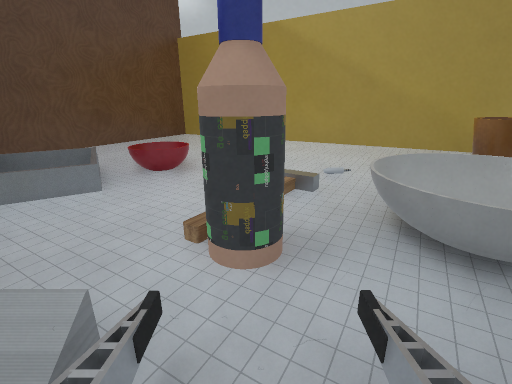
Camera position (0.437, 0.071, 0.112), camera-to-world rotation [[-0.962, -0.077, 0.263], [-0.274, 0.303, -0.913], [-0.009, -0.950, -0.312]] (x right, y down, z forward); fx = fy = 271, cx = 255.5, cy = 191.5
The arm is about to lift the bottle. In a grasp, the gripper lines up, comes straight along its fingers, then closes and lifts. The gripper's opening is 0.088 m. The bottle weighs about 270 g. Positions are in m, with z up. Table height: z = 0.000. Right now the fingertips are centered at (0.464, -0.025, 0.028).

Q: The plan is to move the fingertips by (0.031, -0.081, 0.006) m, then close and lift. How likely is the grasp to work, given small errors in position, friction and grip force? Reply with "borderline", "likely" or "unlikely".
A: likely
